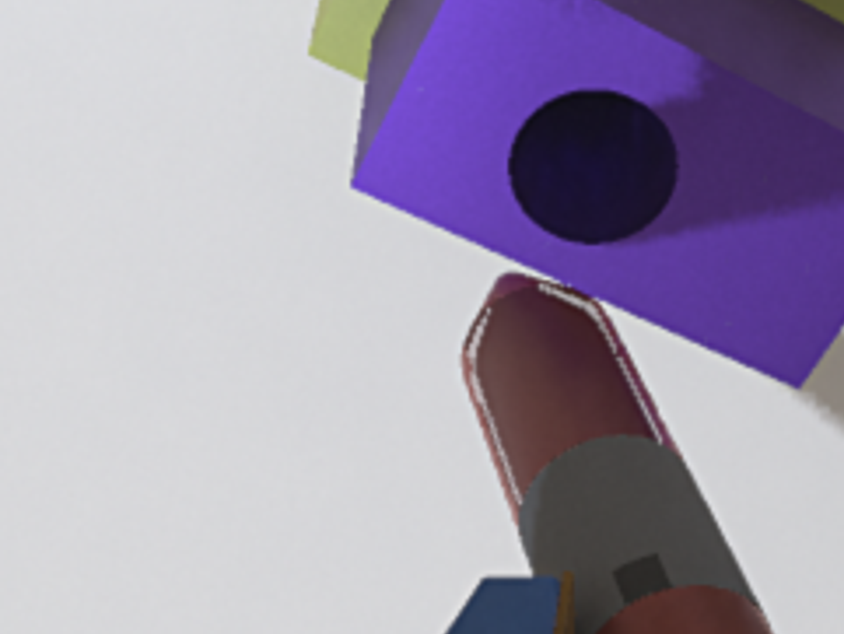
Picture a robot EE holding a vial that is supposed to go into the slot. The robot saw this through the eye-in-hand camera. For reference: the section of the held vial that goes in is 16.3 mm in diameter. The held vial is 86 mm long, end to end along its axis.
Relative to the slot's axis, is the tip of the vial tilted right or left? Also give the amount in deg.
11 deg left

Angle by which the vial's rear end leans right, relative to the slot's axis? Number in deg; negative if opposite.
+11

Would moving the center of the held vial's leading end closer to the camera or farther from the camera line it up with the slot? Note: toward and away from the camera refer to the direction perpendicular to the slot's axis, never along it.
closer

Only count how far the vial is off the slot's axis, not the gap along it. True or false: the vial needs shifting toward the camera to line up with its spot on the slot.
True

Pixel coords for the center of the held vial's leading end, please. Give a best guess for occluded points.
(511,287)

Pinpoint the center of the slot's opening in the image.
(593,169)

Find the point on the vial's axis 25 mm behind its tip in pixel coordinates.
(563,408)

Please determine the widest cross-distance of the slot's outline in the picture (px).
170

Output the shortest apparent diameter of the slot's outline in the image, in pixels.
155

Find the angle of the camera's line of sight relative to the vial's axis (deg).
30

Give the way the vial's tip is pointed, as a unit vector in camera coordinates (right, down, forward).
[-0.30, -0.56, 0.77]

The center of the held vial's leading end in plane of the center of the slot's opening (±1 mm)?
no

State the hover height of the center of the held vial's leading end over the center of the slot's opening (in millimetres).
18.4

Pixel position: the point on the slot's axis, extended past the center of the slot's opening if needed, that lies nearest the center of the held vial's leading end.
(602,243)

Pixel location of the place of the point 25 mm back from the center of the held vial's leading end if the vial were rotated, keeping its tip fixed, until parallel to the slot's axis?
(514,415)

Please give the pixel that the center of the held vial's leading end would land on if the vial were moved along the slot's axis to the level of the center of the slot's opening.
(509,210)
